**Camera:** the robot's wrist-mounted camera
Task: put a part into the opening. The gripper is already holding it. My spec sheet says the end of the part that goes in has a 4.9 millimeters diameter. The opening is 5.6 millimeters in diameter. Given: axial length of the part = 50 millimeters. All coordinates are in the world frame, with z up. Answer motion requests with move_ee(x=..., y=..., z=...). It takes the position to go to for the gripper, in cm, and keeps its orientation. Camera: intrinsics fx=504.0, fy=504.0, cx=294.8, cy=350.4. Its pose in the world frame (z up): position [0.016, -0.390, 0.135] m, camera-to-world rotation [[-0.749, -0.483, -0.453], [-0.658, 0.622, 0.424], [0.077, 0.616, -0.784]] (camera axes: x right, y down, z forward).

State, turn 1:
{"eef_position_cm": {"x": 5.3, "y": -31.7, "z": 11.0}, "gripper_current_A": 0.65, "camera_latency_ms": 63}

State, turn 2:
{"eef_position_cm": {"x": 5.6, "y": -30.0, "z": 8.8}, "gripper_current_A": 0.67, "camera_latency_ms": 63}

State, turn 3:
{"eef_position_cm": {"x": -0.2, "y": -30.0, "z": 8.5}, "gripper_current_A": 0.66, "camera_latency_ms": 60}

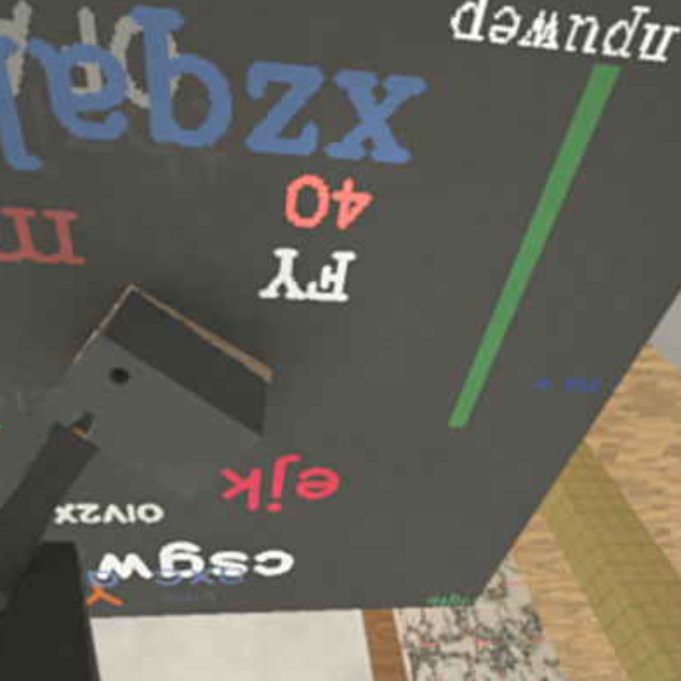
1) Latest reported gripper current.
0.66 A
